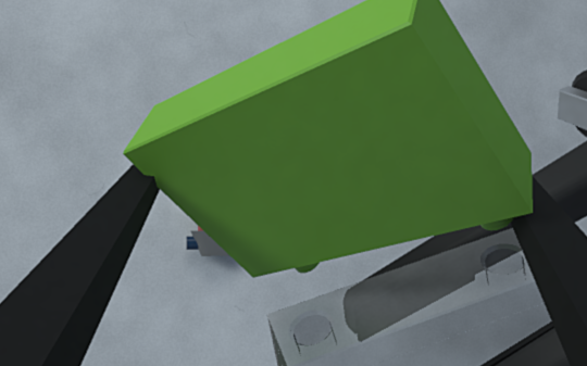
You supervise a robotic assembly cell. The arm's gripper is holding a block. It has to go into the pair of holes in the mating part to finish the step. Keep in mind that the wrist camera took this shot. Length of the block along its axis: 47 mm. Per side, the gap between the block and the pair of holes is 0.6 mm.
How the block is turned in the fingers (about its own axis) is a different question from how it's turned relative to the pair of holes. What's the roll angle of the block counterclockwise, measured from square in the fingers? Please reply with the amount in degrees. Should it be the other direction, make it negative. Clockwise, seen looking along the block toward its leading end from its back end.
-15
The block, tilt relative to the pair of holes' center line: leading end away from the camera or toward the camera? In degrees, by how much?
Away, 3°
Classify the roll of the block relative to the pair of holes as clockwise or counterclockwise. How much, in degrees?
Clockwise, 31°
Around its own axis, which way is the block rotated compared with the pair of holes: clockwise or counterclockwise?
Clockwise
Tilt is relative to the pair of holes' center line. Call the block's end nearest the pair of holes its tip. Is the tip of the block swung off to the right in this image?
Yes.
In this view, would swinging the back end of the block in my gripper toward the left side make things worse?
Yes
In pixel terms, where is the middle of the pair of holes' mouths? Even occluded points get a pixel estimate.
(408, 292)
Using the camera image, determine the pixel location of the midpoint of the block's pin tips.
(395, 241)
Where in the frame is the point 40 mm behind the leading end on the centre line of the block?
(278, 100)
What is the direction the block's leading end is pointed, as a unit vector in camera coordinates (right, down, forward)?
[0.57, 0.69, 0.46]
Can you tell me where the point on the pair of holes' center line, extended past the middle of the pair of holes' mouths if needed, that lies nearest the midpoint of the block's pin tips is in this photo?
(396, 241)
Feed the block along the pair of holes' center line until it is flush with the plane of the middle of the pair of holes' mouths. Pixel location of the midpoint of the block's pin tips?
(408, 292)
